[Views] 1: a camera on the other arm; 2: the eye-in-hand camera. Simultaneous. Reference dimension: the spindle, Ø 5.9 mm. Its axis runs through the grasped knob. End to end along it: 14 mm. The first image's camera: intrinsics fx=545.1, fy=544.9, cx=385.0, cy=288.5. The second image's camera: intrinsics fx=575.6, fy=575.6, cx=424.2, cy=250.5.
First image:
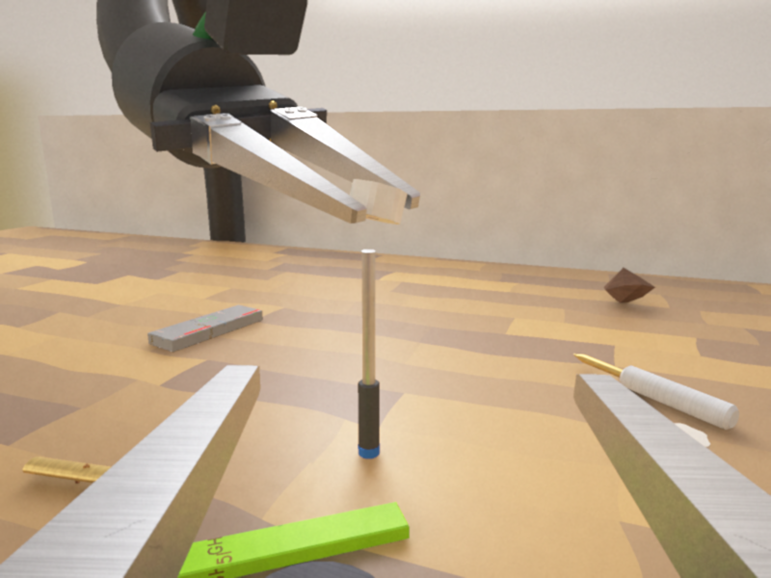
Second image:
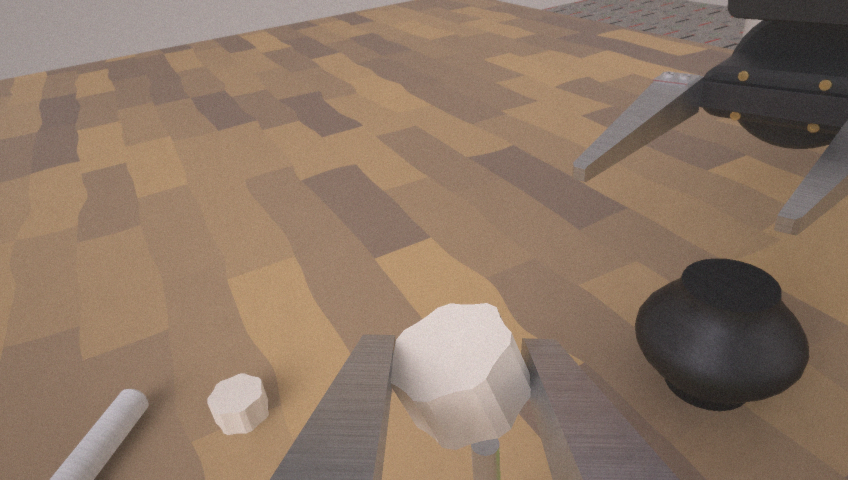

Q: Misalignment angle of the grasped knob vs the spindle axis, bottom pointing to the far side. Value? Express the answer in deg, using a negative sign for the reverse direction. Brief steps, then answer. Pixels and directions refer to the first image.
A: If it were straight, the grasped knob would be seen about 82° from end-on
It's seen about 94° from end-on
Its rear end leans 94 - 82 = 12° to the far side, so its bottom points to the near side
=> -12

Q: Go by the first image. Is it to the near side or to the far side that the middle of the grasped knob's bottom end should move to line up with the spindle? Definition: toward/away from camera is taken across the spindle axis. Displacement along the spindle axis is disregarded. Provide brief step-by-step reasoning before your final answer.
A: The first image: bottom at (372, 218), spindle at (368, 251)
The second image: bottom at (472, 395), spindle at (485, 443)
Let g be the gap along the axis, d the offset away from the first image's camera, and s the offset to the right in the first image
s ≈ 1.6 mm
In the first image it looks 14.0 mm out along the axis: 0.98 g + 0.19 d = 14.0
In the second image it looks 8.7 mm out along the axis: 0.62 g - 0.62 d + 0.49 s = 8.7
Solving: g = 14.0 mm, d = 1.3 mm
=> Near side

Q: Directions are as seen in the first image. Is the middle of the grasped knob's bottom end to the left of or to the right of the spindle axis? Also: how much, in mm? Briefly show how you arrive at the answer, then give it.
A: Bottom at (372, 218), spindle at (368, 251)
Gap along the axis ≈ 14.1 mm
Pushed straight on, it lands at (372, 250)
Its miss has a component of 3.6 px right
Scale that way ≈ 2.32 px/mm
Offset = 3.6 / 2.32 = 1.6 mm
=> 1.6 mm right
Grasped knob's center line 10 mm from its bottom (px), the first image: (377, 194)
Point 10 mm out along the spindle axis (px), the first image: (368, 227)
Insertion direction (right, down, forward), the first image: [-0.01, 0.97, 0.26]
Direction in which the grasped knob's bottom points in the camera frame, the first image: [-0.23, 0.97, 0.05]
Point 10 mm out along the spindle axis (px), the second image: (483, 410)
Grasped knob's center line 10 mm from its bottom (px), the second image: (453, 360)
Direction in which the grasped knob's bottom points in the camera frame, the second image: [0.39, 0.77, 0.51]
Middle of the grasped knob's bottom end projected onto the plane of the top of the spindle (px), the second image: (475, 443)

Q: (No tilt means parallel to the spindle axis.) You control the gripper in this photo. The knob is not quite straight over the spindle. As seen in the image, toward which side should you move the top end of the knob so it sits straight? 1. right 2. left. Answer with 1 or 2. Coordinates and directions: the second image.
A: 1

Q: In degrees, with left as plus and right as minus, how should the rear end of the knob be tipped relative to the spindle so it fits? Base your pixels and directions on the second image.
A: -18°
